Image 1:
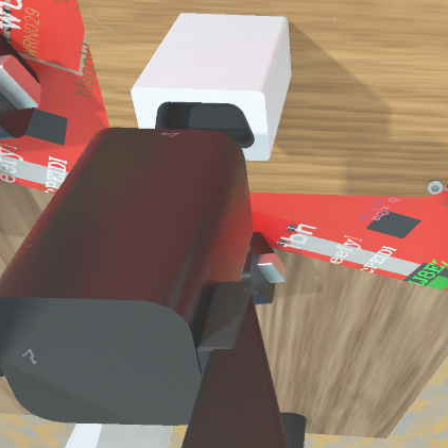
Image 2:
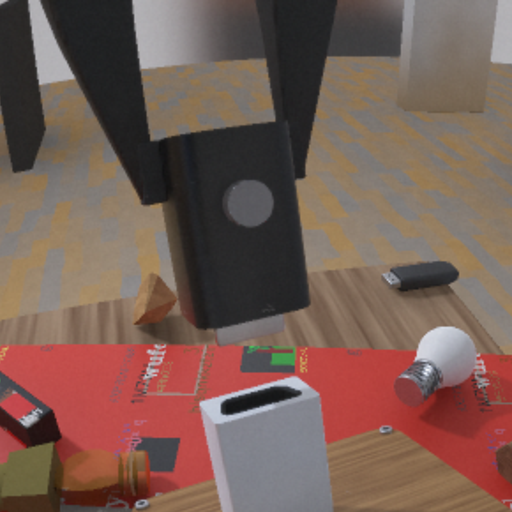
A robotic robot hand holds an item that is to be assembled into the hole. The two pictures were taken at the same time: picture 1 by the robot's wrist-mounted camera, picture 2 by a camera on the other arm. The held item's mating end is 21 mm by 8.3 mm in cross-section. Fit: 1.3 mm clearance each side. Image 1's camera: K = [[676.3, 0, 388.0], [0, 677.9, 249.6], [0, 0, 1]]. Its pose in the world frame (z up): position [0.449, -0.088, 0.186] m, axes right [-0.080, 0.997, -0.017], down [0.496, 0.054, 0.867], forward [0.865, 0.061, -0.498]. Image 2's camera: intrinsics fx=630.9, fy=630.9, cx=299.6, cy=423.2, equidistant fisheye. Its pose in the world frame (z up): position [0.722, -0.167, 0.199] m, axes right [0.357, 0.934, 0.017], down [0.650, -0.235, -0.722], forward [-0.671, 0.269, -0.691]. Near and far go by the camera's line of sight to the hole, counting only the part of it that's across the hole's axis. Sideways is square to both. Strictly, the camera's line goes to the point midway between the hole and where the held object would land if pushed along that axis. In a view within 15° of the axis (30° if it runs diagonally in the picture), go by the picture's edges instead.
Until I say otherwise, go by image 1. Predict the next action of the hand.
It's lined up and straight, so push it straight in.
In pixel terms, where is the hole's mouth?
(202, 125)
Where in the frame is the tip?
(184, 169)
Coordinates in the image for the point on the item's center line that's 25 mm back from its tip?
(155, 237)
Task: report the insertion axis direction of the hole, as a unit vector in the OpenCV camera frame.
[0.01, -0.64, 0.77]
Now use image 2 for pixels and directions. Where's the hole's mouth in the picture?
(258, 398)
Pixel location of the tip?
(248, 336)
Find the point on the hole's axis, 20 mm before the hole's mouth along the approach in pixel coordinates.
(248, 335)
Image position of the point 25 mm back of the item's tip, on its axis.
(235, 251)
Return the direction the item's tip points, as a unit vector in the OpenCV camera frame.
[0.12, 0.90, 0.42]
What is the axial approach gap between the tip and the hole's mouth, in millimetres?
20.0 mm
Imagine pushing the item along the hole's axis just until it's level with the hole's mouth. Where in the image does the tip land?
(258, 399)
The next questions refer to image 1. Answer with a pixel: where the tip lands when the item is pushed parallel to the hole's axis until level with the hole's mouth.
(202, 126)
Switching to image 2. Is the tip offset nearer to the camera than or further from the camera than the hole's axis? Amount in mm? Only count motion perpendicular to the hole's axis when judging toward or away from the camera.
nearer, 0.3 mm
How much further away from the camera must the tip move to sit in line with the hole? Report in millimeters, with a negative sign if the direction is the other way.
0.3
